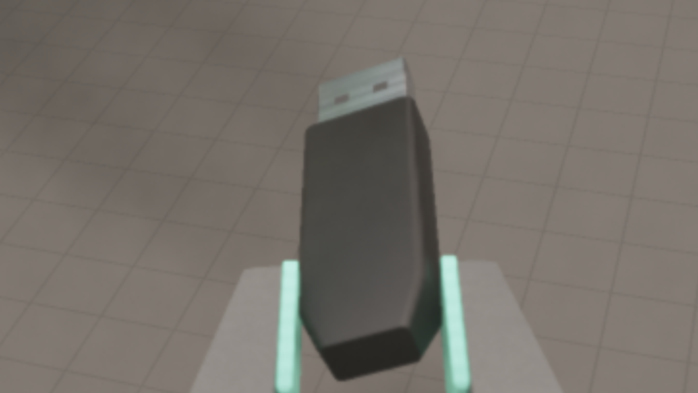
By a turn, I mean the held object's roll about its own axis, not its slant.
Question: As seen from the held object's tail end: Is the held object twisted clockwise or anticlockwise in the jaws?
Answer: Anticlockwise
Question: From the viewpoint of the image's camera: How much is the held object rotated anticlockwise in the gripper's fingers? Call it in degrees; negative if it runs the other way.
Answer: 18
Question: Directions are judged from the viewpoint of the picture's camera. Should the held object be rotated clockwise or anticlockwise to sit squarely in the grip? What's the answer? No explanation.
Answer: Clockwise
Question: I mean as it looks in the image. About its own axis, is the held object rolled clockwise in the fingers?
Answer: No
